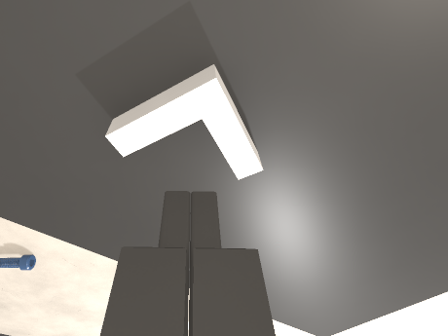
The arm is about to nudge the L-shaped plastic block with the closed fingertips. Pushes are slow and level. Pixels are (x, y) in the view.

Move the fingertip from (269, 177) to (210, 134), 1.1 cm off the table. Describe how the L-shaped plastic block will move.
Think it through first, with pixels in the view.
In the view, it goes mostly left.
The center of mass is at (195, 123).
The push's line passes through the center of mass.
Pushing left, through the center of mass, slides it with almost no turn.
Answer: It slides along with almost no turn.
